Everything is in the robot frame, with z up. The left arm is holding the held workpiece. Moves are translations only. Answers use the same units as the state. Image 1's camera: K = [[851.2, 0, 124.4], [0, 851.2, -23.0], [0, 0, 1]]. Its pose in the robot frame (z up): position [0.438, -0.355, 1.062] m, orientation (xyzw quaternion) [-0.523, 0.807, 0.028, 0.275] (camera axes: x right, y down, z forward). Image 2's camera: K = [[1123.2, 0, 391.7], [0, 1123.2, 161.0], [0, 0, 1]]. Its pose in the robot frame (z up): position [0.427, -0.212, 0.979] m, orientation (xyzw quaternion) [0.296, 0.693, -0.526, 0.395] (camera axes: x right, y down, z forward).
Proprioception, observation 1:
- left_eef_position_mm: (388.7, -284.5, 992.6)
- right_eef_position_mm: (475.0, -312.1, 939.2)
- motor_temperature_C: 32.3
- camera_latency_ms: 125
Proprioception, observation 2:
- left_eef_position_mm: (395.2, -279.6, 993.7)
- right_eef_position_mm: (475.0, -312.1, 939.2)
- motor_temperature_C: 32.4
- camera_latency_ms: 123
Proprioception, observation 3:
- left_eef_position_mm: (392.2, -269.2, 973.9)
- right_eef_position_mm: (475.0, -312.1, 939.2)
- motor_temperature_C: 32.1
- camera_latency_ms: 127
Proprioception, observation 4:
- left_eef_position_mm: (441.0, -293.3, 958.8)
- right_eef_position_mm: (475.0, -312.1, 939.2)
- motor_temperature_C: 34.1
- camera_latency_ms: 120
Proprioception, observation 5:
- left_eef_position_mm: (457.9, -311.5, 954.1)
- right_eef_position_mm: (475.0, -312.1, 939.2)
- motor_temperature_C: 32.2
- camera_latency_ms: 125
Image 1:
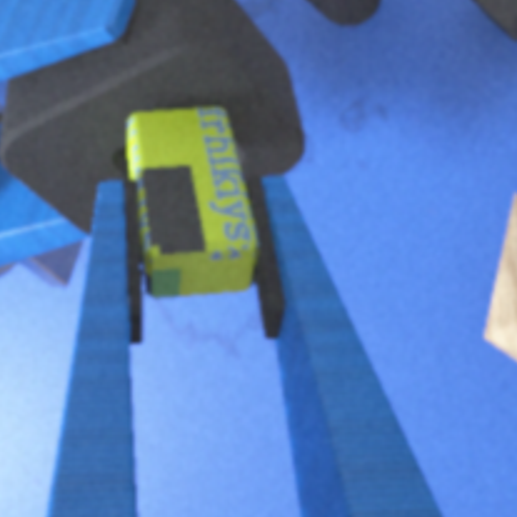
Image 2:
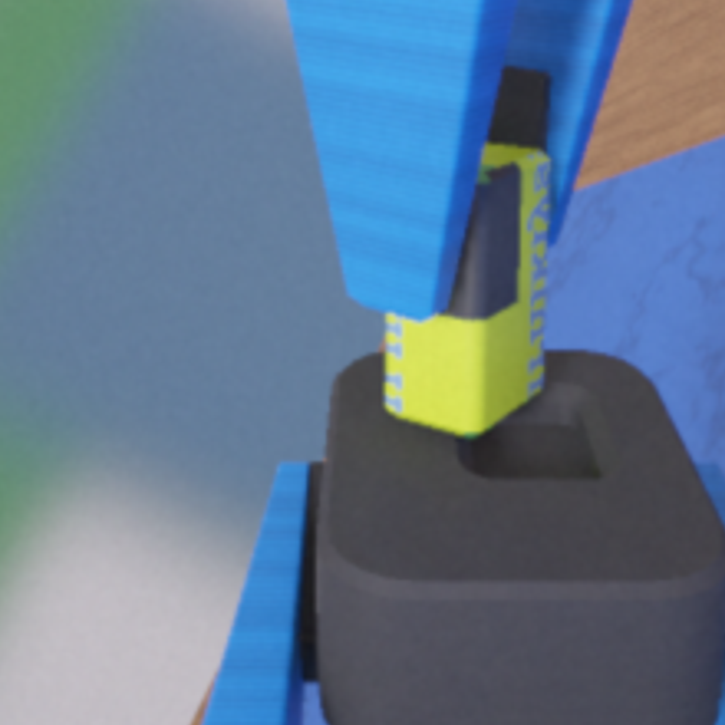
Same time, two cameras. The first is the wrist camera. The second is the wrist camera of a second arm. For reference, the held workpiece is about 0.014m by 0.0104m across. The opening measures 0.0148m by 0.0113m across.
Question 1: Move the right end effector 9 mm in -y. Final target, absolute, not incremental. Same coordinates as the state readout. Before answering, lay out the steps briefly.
Now at (475.0, -312.1, 939.2)
Move by (0.0, -9.0, 0.0)
x: 475.0 + 0.0 = 475.0
y: -312.1 - 9.0 = -321.1
z: 939.2 + 0.0 = 939.2
Answer: (475.0, -321.1, 939.2)
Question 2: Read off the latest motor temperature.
32.2 C
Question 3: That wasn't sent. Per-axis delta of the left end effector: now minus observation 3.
(65.7, -42.3, -19.8)
